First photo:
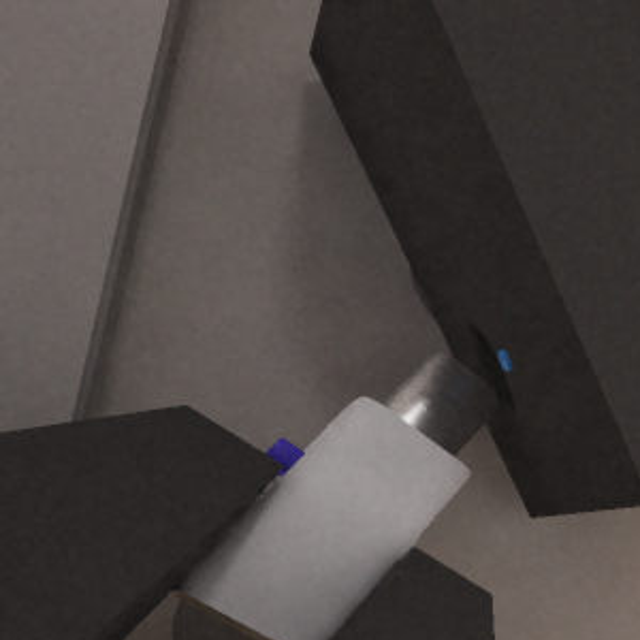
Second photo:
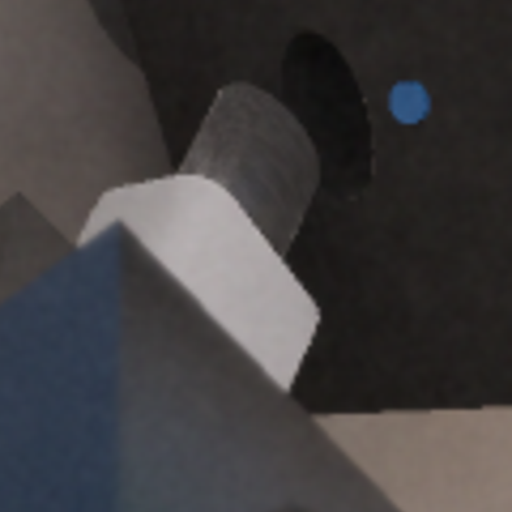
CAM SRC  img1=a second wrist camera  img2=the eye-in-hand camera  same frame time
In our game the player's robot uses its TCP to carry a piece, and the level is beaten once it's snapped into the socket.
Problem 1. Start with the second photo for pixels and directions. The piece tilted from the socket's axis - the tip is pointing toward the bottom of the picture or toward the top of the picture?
Up
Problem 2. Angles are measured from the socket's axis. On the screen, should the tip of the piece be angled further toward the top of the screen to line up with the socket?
No
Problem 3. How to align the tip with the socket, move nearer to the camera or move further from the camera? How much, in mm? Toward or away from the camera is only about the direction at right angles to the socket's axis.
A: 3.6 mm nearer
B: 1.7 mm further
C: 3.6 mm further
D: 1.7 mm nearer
D
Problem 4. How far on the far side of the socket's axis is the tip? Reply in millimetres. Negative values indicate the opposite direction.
1.7
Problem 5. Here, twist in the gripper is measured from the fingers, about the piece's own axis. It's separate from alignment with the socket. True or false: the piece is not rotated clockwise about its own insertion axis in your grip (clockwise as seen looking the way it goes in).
False
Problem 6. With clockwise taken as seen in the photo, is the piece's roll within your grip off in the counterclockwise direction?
No
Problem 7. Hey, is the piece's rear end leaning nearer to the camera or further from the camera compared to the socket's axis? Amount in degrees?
2° nearer
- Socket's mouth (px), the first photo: [492, 369]
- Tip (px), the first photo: [468, 377]
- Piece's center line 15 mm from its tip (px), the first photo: [363, 493]
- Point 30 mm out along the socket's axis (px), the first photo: [107, 473]
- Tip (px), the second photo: [271, 135]
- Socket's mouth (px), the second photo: [321, 119]
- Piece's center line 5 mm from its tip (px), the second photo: [235, 209]
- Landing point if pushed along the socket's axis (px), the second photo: [295, 124]
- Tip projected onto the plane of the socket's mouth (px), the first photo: [488, 371]
